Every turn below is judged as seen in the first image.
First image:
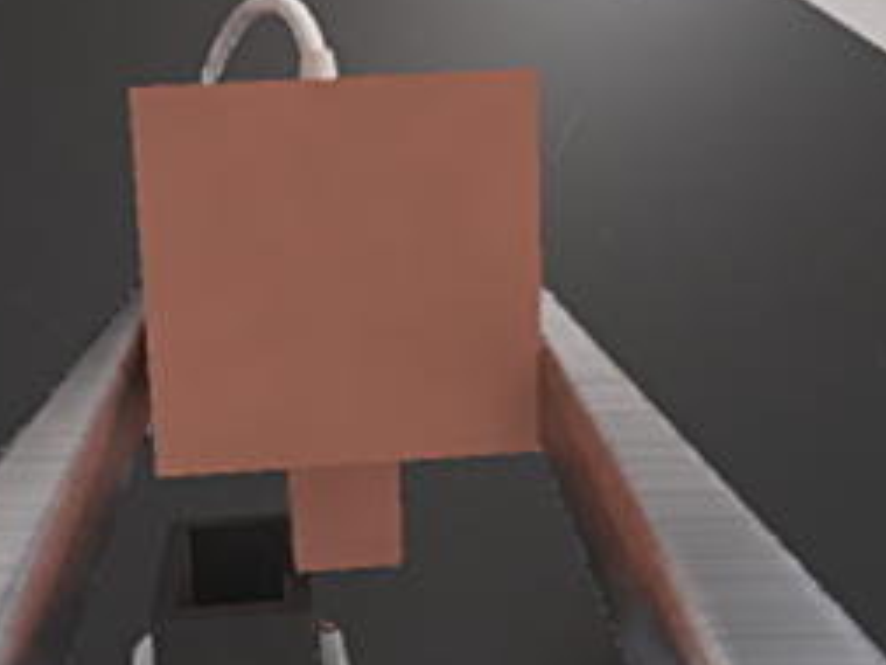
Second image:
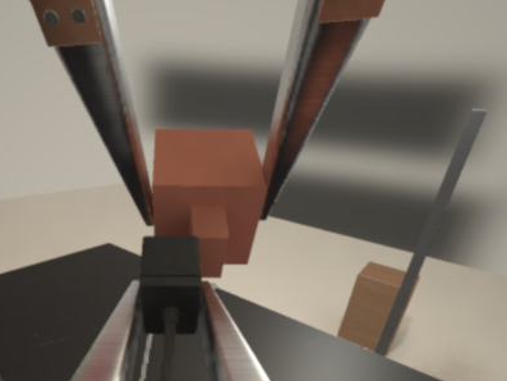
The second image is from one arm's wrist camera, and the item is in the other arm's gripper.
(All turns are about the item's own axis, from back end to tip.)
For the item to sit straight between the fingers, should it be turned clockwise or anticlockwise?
Clockwise
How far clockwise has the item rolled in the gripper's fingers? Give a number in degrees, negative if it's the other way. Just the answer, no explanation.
-5.2
